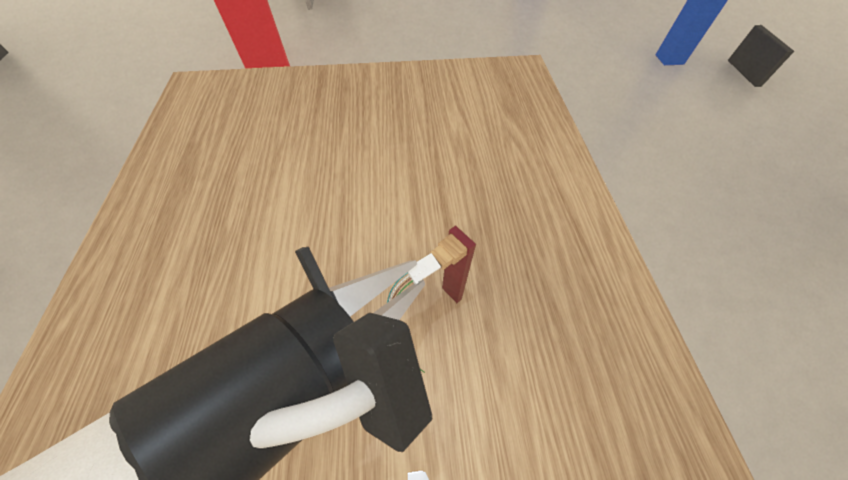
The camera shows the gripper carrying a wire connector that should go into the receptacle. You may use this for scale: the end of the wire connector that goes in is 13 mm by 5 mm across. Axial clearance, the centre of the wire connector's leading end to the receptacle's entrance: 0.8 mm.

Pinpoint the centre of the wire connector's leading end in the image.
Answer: (435, 260)
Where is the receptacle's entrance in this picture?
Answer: (436, 261)
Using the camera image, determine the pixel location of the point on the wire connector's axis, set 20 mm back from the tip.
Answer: (414, 274)
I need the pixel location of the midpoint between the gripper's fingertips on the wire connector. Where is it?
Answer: (418, 272)
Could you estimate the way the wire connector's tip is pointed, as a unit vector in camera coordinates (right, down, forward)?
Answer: [0.82, -0.48, 0.31]
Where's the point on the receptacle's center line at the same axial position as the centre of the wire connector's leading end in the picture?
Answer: (435, 261)
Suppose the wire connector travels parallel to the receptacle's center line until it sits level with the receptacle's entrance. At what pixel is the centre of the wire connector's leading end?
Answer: (436, 260)
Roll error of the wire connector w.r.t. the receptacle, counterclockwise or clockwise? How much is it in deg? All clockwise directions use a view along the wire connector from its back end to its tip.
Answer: Can't tell exactly from this view: somewhere between 27° clockwise and 1° counterclockwise. I'd look again from closer, or from another side.
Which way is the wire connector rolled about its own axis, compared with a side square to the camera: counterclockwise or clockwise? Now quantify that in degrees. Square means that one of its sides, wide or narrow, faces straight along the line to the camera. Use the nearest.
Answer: Can't tell exactly from this view: probably between 6° counterclockwise and 34° counterclockwise. A closer look or another angle would help.
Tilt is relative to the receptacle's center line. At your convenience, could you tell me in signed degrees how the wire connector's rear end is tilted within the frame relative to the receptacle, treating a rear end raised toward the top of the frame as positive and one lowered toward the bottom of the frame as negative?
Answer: +5°
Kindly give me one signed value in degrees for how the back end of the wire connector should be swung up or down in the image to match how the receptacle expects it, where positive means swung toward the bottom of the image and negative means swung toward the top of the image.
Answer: +5°
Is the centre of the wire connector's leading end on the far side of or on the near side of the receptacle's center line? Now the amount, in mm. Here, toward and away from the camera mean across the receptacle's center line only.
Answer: Hard to tell from this view: probably between 10.0 mm to the near side and 0.0 mm. A closer look or another angle would help.
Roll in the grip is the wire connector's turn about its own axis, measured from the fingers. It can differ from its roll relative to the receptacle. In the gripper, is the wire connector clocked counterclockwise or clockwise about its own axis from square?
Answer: counterclockwise
